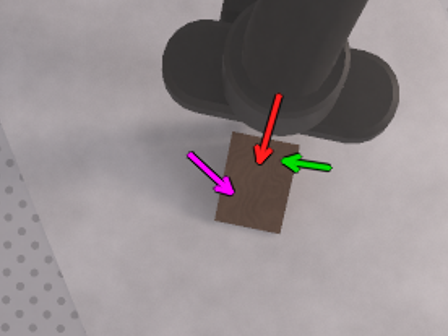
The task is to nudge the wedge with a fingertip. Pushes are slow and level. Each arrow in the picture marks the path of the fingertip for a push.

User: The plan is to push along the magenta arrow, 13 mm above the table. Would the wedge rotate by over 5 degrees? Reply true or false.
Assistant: true
